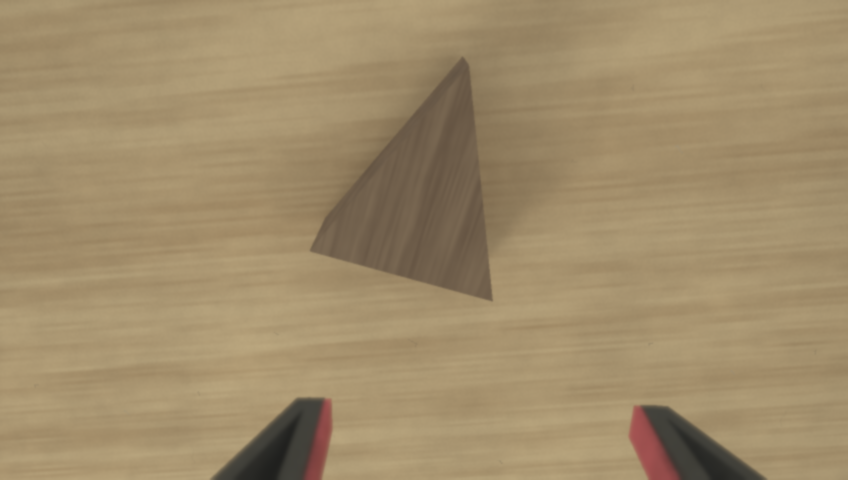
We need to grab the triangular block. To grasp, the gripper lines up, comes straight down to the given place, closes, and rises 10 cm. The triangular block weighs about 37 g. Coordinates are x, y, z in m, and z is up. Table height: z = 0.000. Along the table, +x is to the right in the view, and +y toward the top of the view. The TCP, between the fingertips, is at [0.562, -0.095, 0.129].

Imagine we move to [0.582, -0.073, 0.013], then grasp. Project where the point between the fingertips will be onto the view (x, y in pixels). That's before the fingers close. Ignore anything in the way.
[514, 129]

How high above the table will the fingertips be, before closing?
0.013 m

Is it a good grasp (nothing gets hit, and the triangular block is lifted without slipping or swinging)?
No

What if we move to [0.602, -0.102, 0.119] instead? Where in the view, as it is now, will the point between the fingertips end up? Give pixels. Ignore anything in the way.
[709, 417]

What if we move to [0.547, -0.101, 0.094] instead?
[393, 338]

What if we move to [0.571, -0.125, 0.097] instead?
[504, 442]
